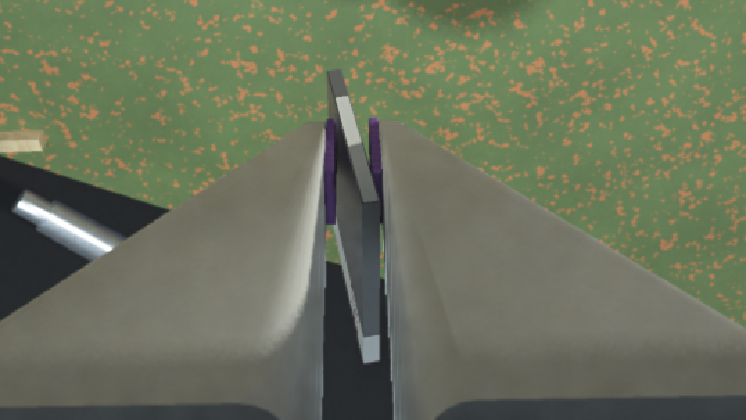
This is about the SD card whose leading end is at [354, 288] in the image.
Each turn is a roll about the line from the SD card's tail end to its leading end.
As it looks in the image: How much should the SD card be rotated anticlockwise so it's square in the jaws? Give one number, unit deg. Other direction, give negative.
-10

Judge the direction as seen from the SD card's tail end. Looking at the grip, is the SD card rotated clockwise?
No
